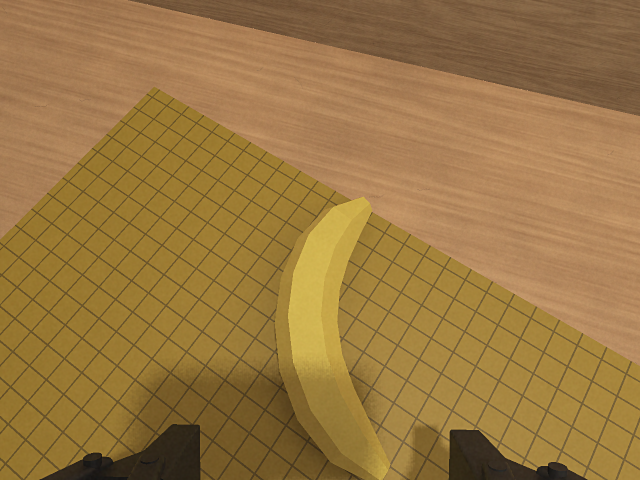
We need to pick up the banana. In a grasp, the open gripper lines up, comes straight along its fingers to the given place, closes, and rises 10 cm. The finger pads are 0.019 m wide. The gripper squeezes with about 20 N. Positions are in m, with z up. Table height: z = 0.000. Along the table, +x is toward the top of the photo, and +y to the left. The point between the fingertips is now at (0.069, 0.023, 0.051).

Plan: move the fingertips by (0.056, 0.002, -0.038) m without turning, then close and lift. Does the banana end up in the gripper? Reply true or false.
true

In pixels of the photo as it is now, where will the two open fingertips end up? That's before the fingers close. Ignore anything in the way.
(231, 312) and (411, 315)

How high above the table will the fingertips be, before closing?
0.013 m

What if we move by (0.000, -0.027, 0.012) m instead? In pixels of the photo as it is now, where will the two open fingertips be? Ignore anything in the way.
(281, 455) and (552, 461)
